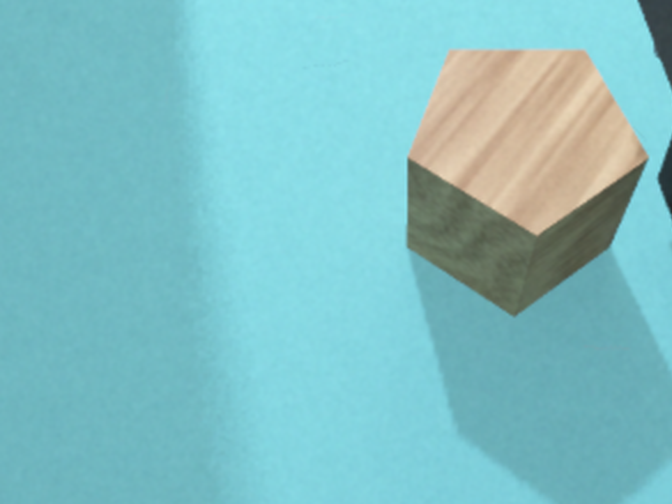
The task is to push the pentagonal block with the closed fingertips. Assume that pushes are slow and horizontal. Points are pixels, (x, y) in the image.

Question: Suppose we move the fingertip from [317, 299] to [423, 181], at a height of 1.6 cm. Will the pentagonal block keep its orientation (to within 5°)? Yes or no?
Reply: No
